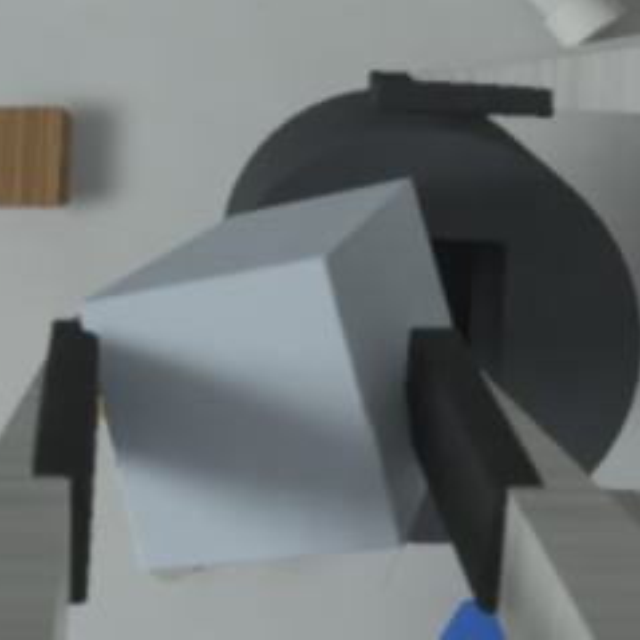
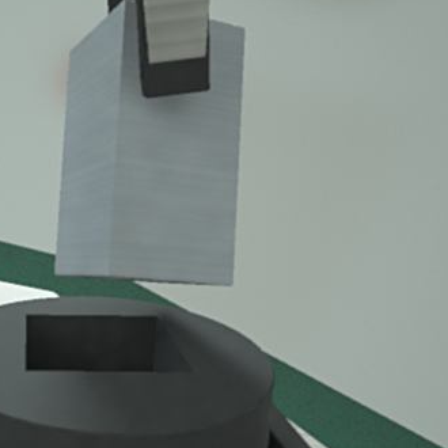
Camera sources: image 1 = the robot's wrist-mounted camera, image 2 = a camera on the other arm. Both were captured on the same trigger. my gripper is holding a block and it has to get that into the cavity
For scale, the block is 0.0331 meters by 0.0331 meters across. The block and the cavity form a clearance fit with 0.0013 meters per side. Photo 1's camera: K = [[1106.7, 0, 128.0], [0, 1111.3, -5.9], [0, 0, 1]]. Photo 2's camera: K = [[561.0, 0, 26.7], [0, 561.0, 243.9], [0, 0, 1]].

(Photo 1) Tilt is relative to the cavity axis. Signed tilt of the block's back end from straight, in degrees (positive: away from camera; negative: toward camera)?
-8°
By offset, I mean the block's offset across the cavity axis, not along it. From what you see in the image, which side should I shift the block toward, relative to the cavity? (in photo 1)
The right
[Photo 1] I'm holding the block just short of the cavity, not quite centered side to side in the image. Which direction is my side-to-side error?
Leftward.
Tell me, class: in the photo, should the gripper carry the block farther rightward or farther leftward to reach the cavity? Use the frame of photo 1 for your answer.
It should carry it farther rightward.
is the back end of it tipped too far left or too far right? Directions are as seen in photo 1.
left
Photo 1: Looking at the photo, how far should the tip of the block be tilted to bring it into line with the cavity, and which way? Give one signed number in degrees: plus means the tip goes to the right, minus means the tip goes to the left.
-14°
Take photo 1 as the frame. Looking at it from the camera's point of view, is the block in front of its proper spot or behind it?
front
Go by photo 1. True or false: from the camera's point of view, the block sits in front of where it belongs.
True
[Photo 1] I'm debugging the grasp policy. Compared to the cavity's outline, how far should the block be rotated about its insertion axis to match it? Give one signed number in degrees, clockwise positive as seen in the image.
18°
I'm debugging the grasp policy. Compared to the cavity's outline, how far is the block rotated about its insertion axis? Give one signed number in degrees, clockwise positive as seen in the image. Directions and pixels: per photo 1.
-18°
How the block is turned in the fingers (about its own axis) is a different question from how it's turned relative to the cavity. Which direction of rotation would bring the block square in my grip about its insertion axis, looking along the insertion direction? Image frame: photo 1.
Clockwise
